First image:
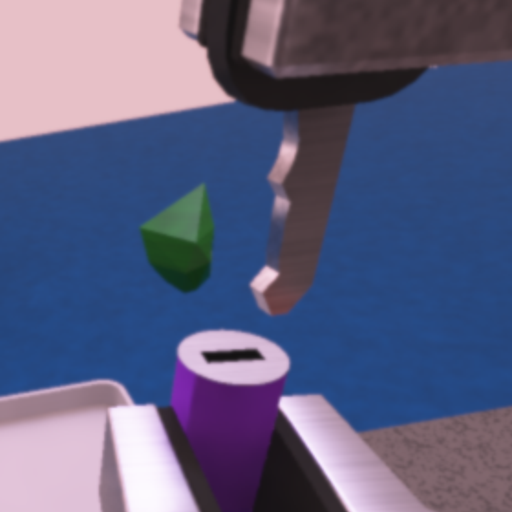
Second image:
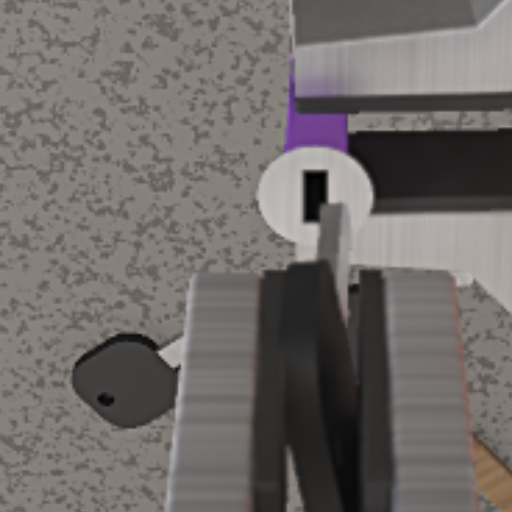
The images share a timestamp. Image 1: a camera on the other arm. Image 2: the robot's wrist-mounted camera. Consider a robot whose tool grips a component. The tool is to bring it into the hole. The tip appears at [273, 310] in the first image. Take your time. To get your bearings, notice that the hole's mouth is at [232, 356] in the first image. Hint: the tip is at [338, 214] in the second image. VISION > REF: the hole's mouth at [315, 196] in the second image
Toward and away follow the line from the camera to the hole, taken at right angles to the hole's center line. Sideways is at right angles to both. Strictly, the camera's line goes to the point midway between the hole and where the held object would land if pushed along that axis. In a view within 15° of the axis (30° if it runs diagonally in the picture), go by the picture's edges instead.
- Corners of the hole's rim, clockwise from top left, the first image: [199, 352], [256, 348], [266, 360], [207, 363]
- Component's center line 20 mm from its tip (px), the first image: [313, 119]
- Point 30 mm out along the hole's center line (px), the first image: [285, 86]
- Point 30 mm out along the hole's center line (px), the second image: [307, 358]
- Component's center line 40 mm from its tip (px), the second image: [318, 453]
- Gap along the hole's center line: 7.4 mm
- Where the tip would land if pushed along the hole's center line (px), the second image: [339, 178]
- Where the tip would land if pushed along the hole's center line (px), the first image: [260, 366]
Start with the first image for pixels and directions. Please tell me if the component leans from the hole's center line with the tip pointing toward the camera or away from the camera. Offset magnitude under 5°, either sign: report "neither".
neither
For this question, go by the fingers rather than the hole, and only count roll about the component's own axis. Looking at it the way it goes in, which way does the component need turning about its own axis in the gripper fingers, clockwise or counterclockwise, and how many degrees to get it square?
10.2° clockwise
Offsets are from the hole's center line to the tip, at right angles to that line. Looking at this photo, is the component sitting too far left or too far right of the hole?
It's sitting too far right.
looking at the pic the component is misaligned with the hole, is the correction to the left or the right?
to the left
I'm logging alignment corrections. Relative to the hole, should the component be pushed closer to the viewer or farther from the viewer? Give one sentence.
It should be pushed farther from the viewer.
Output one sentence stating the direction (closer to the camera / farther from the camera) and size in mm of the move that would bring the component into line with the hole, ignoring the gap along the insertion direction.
Move it 1.4 mm farther from the camera.
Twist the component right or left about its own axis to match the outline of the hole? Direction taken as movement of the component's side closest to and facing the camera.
Left
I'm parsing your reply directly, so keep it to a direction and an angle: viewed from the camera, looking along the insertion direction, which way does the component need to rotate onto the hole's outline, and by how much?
clockwise 10.2°
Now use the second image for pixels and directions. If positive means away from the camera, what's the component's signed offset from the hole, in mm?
-2.4 mm
